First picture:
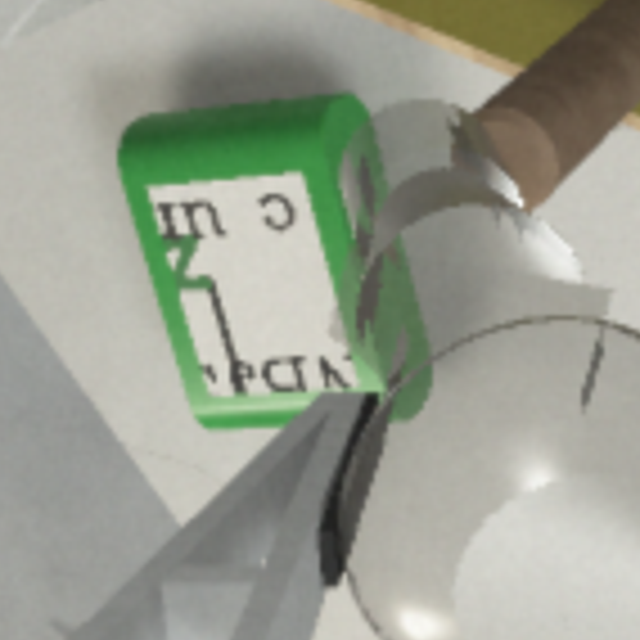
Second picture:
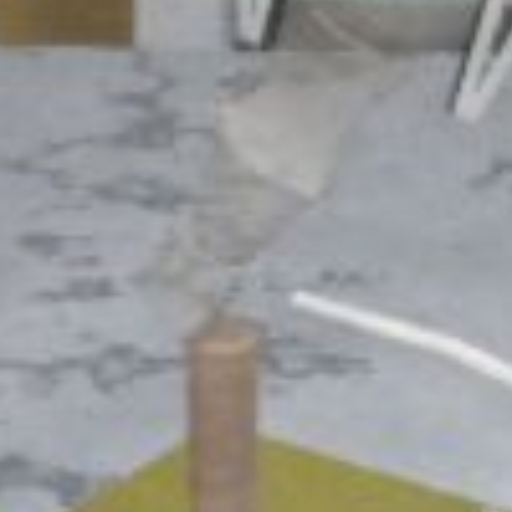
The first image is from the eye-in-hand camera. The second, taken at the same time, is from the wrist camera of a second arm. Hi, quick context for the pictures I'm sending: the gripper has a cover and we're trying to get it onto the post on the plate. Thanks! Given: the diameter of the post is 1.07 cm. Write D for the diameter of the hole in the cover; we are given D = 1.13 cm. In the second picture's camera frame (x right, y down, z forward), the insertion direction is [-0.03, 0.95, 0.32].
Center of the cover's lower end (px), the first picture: (420, 173)
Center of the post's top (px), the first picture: (500, 164)
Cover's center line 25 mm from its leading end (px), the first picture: (462, 284)
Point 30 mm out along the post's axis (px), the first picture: (367, 290)
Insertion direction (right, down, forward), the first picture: [0.26, -0.39, 0.88]
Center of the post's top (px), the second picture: (221, 332)
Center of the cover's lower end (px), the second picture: (180, 304)
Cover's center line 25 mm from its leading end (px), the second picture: (259, 179)
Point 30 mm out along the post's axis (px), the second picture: (220, 142)
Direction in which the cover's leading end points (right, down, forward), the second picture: [-0.52, 0.76, 0.39]
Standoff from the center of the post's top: 4 mm
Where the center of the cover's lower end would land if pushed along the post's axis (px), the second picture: (180, 327)
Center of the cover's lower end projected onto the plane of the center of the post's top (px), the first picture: (435, 159)
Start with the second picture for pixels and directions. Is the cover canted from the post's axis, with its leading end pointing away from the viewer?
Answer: Yes
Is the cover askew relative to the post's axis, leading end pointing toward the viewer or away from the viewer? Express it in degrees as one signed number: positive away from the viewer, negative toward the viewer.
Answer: 13
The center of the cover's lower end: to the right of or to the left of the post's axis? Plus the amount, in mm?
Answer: Left, 6 mm
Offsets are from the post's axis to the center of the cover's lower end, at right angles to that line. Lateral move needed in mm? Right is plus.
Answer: 6 mm
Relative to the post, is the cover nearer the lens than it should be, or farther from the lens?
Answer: Farther
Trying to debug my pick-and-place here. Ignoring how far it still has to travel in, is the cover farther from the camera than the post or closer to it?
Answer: Farther
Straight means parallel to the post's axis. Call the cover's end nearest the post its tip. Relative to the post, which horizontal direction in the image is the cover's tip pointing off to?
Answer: Left
